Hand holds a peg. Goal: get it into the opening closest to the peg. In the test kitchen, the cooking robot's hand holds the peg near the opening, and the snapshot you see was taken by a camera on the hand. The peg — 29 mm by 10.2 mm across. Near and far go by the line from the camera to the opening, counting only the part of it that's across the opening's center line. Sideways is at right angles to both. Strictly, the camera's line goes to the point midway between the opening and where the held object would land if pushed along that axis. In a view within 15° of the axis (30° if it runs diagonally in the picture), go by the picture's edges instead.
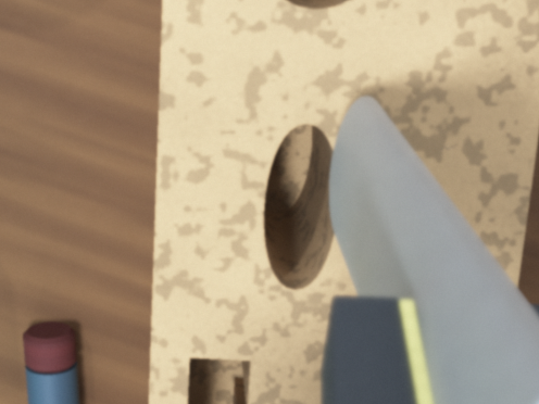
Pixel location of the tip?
(359,177)

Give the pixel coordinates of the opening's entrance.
(300,208)

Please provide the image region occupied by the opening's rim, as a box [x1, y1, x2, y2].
[263, 125, 338, 288]

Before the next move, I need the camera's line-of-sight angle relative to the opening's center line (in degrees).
18°

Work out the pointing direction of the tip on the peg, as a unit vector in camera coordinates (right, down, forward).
[0.13, -0.30, 0.94]

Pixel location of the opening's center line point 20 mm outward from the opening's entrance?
(311,242)

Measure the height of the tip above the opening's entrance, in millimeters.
8 mm

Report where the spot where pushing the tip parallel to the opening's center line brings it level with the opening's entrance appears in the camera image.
(353,165)

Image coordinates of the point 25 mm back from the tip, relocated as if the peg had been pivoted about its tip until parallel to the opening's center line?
(381,219)

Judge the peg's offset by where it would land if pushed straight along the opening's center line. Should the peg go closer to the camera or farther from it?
Farther

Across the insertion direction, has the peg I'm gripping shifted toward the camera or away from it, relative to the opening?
It has shifted toward the camera.

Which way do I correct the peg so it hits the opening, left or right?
left
